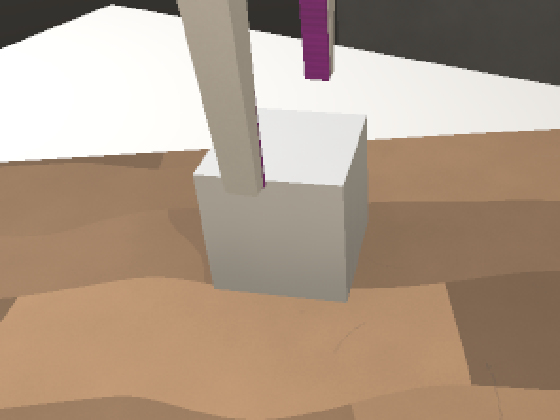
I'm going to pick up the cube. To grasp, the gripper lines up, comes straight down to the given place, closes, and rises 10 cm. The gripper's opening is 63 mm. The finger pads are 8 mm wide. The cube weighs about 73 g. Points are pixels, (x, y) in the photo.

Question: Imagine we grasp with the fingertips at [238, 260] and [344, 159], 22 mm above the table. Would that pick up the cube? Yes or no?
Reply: Yes
